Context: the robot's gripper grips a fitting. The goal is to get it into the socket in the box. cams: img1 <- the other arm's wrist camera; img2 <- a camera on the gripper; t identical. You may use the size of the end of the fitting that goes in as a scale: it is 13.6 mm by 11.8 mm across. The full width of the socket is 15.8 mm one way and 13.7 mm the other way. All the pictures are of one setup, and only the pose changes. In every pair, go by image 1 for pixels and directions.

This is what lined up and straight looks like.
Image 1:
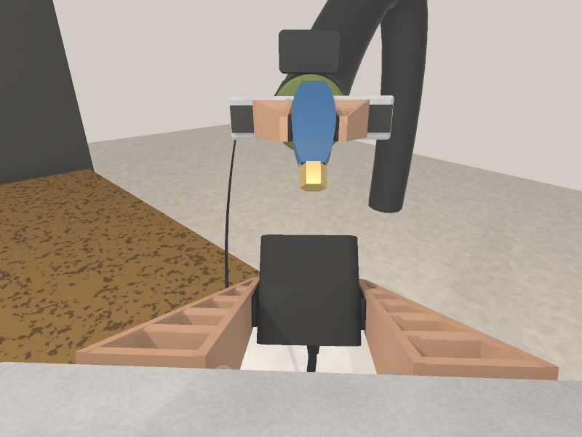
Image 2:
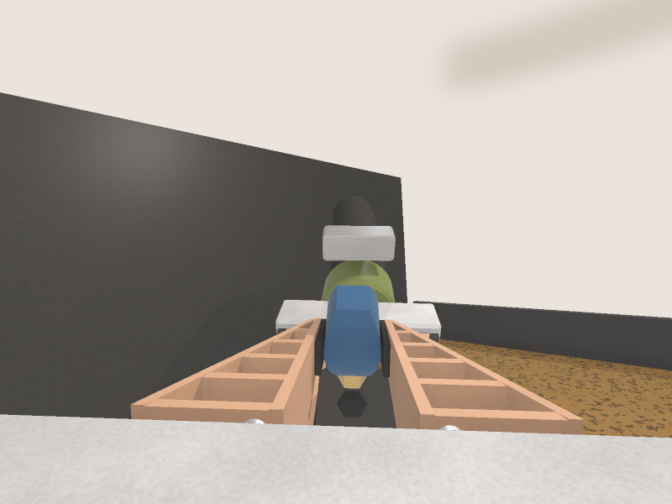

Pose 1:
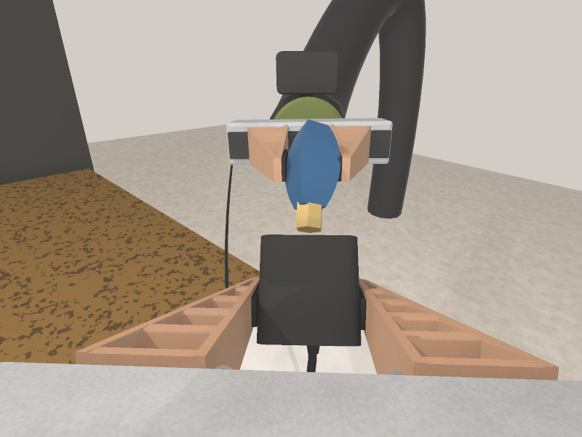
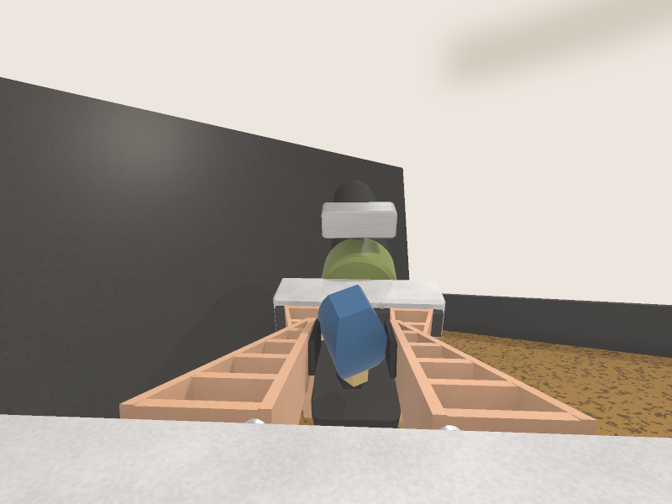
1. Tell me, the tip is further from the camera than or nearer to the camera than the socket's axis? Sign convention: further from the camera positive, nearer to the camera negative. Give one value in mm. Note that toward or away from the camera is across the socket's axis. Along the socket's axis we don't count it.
2.8
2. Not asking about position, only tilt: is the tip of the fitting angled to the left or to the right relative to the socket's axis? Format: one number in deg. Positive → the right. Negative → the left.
-3
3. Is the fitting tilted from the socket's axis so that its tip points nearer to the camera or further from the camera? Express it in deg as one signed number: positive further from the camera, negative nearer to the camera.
-3
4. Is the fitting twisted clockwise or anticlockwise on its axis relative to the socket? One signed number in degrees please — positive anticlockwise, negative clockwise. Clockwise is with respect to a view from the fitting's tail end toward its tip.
24
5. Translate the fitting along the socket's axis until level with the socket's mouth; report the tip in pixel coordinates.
(308, 243)
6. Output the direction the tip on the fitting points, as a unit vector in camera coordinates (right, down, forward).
[-0.06, 0.96, -0.29]
